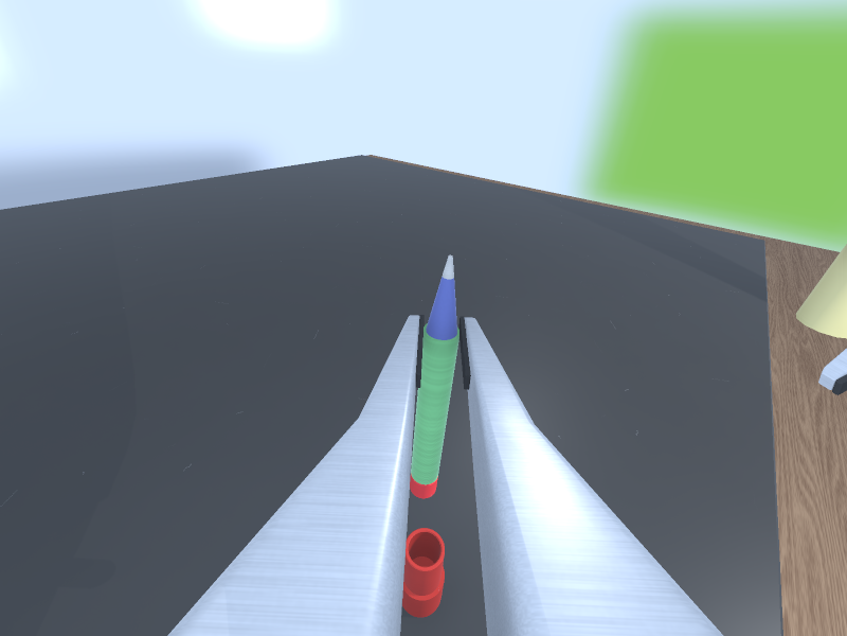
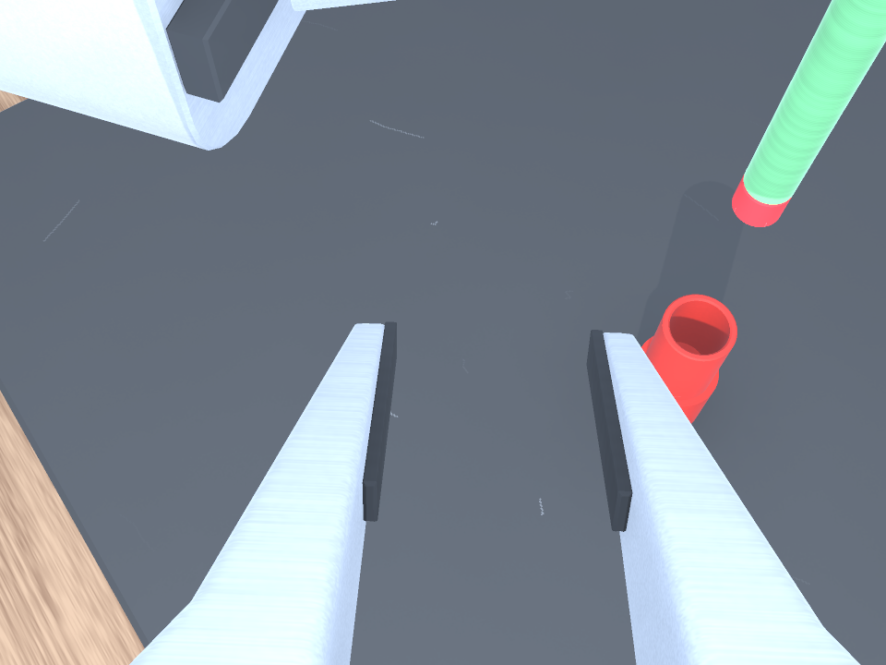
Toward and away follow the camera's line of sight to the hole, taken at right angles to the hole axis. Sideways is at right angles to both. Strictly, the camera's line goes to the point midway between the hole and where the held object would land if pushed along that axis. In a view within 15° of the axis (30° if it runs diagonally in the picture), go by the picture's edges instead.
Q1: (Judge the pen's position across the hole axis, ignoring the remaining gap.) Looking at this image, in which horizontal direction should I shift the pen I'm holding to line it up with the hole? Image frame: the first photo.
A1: To the right.
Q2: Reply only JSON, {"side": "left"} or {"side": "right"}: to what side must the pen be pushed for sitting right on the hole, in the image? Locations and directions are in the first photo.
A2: {"side": "right"}
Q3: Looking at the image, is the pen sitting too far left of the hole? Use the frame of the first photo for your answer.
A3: Yes
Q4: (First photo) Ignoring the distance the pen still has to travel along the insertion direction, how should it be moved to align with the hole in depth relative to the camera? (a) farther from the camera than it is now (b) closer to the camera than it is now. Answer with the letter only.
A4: a
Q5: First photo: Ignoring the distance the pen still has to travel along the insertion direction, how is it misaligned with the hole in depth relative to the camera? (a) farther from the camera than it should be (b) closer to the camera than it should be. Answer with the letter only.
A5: b
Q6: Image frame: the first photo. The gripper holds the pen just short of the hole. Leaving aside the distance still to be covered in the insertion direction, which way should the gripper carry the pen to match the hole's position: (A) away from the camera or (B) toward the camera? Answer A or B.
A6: A
